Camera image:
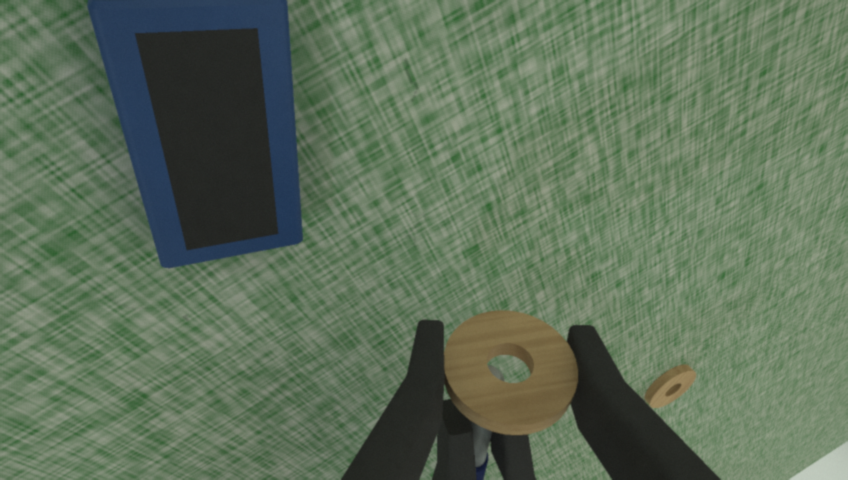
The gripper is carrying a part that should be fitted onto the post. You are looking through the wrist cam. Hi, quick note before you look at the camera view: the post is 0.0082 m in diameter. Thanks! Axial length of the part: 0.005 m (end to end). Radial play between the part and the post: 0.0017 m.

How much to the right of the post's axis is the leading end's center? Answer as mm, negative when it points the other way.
4.4

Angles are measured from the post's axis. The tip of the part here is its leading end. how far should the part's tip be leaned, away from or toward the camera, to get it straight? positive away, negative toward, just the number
+4°

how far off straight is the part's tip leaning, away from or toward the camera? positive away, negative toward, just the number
-4°

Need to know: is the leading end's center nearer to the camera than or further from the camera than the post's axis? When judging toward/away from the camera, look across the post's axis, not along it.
further

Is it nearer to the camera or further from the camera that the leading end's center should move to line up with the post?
nearer
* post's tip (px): (488, 376)
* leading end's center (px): (507, 374)
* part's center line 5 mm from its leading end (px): (510, 362)
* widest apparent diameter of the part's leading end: 133 px
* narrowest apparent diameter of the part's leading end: 110 px
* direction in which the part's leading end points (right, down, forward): [-0.02, 0.73, 0.69]
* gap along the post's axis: 1.2 mm
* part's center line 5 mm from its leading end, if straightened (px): (510, 363)
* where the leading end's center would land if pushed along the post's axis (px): (507, 376)
